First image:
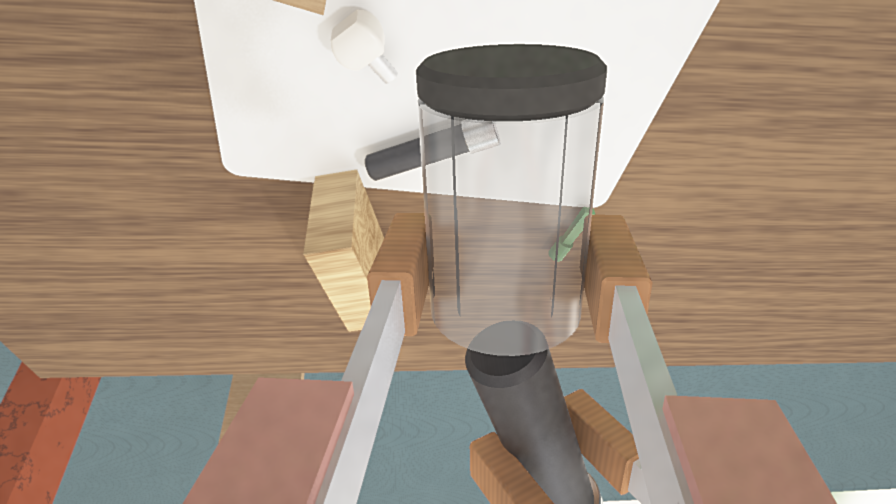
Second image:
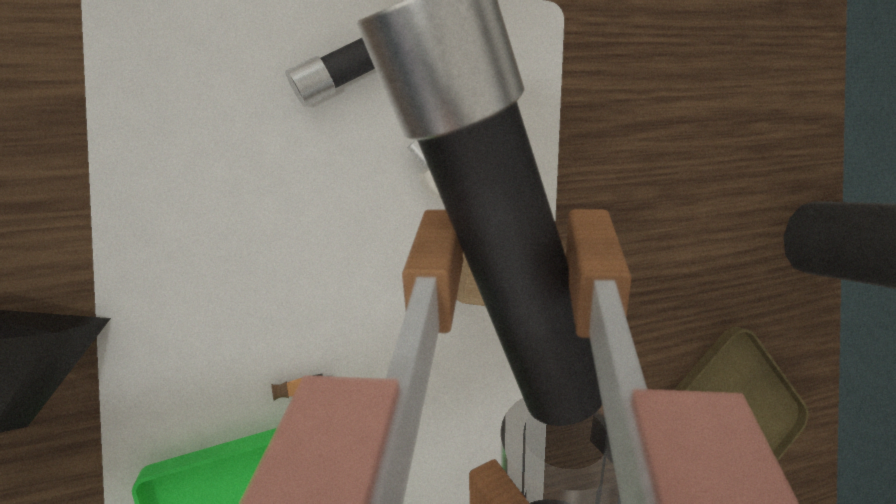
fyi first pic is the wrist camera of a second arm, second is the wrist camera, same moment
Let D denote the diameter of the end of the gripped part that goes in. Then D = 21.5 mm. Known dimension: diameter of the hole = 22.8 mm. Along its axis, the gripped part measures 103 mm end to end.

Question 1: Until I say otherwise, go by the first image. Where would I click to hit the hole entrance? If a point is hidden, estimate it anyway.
(504, 306)
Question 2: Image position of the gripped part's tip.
(503, 347)
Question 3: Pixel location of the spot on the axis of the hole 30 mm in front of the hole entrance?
(503, 398)
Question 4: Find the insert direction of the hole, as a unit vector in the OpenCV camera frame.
[-0.04, -0.87, -0.50]
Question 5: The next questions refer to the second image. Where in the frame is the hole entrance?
(565, 434)
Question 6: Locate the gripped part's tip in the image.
(567, 399)
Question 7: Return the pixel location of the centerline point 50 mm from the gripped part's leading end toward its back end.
(509, 239)
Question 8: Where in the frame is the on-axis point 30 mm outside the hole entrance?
(571, 348)
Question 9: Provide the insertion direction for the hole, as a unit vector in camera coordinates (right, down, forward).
[0.05, 0.88, 0.48]
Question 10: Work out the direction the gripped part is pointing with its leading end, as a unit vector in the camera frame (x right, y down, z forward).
[0.35, 0.83, 0.42]
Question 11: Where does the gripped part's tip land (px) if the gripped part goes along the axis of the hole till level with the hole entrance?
(564, 433)
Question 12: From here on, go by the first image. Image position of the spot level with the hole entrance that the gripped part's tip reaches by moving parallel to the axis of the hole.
(504, 305)
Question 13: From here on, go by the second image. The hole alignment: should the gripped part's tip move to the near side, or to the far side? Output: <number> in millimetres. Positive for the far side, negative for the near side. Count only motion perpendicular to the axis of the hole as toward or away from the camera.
-0.3
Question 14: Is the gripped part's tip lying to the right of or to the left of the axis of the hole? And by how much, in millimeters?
left, 0.1 mm
